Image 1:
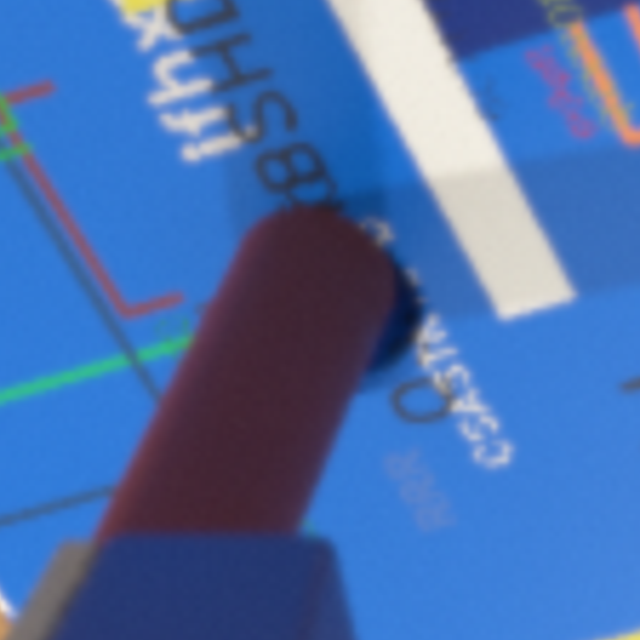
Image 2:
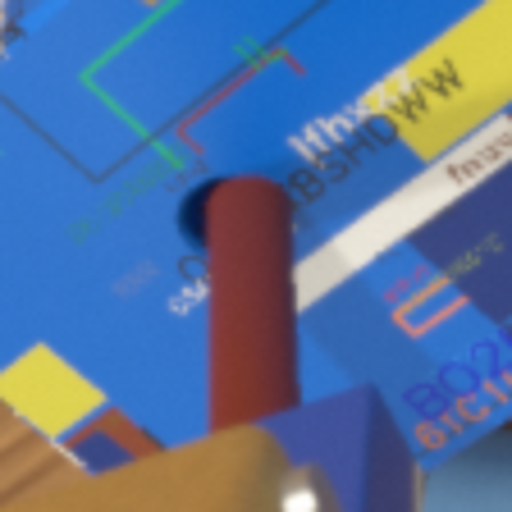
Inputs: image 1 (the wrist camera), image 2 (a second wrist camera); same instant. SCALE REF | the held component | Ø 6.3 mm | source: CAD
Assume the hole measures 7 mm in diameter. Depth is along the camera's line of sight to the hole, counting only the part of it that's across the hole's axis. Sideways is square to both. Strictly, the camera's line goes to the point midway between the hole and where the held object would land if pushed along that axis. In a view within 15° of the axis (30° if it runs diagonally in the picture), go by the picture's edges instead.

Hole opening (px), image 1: (334, 310)
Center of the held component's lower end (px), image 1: (315, 275)
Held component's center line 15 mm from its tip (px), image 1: (227, 471)
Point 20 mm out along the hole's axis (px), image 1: (191, 594)
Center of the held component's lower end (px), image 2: (250, 210)
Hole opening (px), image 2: (230, 220)
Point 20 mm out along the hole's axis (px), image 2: (220, 384)
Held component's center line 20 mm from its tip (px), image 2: (254, 383)
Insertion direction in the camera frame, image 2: [0.00, -0.66, 0.75]
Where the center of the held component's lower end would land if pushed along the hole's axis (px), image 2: (250, 208)
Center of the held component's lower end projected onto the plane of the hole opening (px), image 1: (317, 272)
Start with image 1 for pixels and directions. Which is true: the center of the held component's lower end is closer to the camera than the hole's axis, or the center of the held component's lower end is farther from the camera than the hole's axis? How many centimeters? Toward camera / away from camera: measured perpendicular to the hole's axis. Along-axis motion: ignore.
Closer, 0.14 cm
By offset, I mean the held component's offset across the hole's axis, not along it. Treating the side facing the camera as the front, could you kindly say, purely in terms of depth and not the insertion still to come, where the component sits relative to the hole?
In front of it
